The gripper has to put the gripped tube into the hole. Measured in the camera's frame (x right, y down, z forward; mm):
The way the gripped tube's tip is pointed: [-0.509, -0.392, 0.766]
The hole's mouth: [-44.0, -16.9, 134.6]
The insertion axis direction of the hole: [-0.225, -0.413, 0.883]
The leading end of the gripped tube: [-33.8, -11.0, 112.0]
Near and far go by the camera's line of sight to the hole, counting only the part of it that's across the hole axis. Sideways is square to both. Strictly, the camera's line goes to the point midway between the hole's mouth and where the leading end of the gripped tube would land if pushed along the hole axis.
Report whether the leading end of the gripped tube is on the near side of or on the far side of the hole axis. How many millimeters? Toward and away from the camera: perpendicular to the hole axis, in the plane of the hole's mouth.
5 mm to the near side
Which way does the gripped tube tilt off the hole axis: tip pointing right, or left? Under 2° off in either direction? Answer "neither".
left
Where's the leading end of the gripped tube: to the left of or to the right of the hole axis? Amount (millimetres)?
3 mm right
